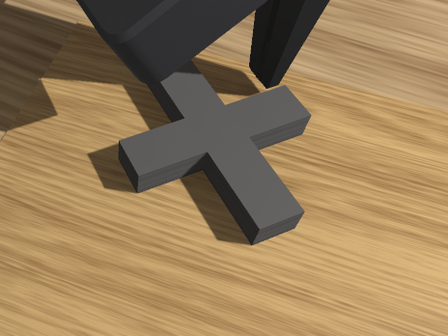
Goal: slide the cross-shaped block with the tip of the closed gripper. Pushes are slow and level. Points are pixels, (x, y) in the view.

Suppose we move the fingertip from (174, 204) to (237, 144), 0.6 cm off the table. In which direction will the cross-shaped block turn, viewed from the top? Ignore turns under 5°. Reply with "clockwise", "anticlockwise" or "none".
anticlockwise
